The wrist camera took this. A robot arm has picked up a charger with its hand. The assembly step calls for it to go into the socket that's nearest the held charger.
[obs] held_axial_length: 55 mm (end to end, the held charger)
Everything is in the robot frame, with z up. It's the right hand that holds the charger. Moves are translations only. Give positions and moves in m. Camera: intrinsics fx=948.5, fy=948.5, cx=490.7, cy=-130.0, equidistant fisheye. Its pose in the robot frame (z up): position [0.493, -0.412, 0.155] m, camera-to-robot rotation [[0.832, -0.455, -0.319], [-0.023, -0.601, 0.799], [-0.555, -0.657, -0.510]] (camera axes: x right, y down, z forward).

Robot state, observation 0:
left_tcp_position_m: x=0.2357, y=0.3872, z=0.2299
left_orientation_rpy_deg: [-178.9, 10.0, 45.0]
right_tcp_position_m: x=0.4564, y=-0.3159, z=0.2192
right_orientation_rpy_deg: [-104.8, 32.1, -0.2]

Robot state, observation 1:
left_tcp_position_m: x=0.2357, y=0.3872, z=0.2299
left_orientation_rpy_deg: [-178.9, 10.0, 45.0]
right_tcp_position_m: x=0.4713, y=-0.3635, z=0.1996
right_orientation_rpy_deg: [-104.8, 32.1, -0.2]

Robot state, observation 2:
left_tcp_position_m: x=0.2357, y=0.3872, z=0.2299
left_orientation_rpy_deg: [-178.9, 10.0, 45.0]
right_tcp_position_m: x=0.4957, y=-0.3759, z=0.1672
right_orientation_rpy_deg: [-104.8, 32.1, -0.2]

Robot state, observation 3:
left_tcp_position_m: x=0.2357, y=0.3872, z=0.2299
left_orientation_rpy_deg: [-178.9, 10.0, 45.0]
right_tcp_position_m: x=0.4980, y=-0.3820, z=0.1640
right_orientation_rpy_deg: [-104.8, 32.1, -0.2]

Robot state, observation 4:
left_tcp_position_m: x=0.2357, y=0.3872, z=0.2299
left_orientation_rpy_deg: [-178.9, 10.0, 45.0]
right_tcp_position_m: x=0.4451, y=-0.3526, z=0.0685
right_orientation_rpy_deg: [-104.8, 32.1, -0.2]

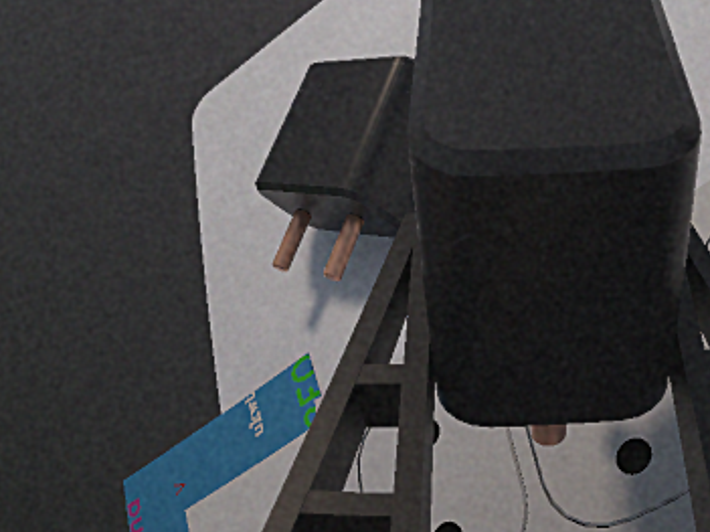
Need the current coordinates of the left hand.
x=0.2357, y=0.3872, z=0.2299
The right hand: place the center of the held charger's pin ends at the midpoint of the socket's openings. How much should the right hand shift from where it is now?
x=0.0013, y=0.0010, z=-0.0173
